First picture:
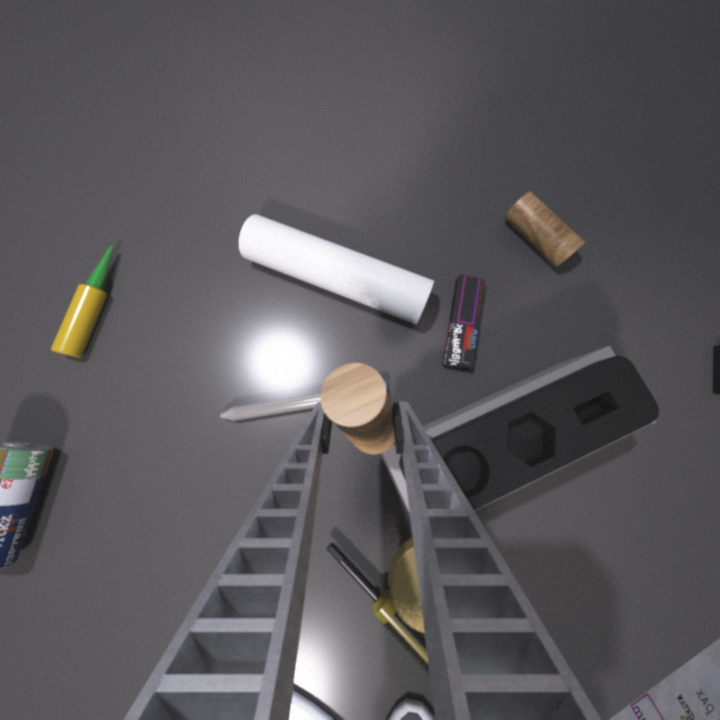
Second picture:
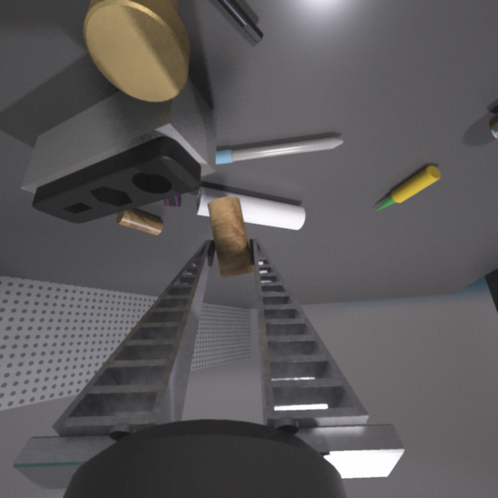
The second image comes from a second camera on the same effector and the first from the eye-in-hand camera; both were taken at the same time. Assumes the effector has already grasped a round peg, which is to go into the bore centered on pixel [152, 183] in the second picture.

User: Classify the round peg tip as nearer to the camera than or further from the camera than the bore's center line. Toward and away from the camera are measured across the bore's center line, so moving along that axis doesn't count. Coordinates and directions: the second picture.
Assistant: further
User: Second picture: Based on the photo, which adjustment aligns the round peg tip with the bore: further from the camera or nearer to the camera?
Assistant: nearer
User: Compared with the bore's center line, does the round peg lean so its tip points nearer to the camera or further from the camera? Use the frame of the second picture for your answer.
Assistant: nearer
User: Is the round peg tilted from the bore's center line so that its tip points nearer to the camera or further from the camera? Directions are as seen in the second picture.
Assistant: nearer
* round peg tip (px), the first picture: (373, 429)
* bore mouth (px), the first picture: (464, 471)
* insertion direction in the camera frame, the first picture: [0.00, 0.21, 0.98]
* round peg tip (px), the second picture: (223, 202)
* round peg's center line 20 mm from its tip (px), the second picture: (229, 231)
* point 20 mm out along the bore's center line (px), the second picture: (148, 213)
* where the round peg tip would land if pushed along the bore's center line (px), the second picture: (223, 198)
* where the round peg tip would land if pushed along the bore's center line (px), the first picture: (373, 429)
